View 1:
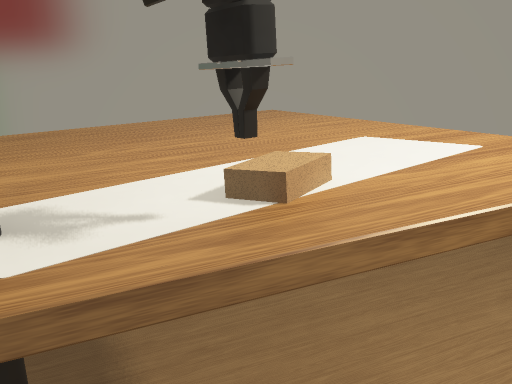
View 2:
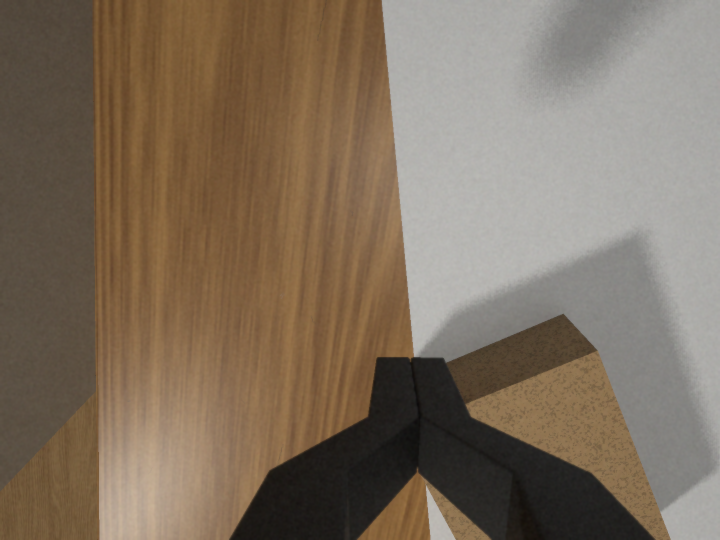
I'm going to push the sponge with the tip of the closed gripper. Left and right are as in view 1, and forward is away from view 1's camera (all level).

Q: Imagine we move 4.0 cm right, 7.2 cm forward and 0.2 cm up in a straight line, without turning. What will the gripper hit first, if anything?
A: Nothing
